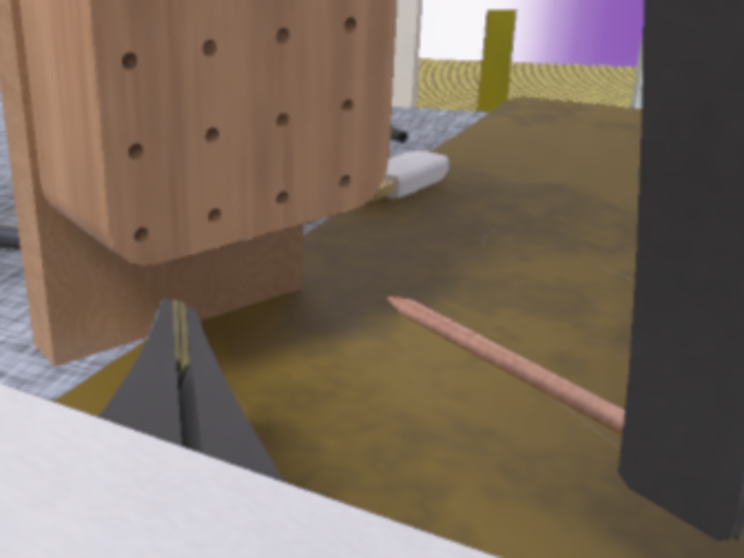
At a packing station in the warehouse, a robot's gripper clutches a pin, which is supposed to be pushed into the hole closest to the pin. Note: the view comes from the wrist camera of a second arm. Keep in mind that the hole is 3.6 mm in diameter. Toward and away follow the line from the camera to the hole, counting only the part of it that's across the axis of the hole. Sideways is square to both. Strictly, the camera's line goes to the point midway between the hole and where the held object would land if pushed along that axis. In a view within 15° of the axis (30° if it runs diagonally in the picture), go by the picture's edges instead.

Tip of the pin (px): [388, 297]
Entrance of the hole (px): [214, 215]
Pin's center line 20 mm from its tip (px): [475, 344]
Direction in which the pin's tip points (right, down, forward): [-0.49, -0.34, 0.80]
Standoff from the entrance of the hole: 52 mm
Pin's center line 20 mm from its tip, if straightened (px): [475, 344]
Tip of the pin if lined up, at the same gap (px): [373, 303]
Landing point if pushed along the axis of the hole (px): [227, 212]

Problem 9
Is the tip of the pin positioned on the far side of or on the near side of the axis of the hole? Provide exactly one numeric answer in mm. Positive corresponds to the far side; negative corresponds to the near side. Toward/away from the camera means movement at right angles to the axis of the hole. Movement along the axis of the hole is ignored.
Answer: 3

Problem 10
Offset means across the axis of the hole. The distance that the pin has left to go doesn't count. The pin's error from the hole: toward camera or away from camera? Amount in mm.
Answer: Away from camera, 3 mm.
